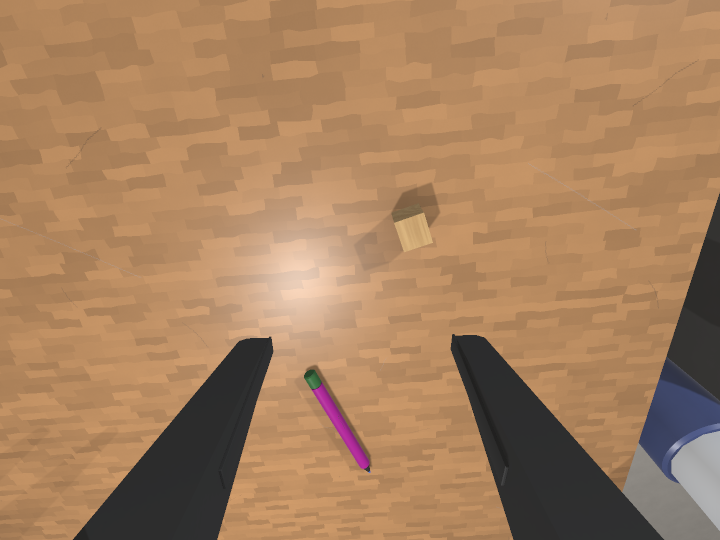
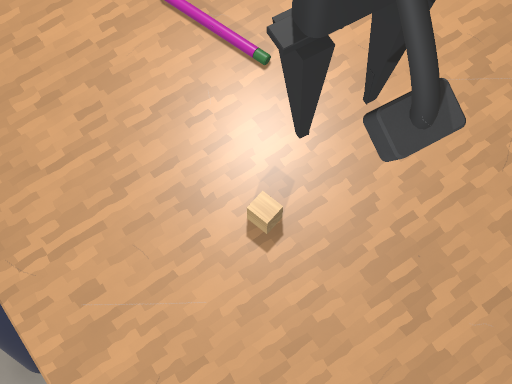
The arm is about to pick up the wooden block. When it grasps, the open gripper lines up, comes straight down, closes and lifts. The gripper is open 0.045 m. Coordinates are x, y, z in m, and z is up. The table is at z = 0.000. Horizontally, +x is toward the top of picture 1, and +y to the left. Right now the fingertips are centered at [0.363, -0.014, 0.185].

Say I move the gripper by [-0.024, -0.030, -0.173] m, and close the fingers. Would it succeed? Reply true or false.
true

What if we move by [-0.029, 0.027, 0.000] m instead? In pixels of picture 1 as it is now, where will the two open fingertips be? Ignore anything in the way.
[189, 427] and [346, 425]

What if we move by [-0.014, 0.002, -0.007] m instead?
[275, 367] and [432, 365]
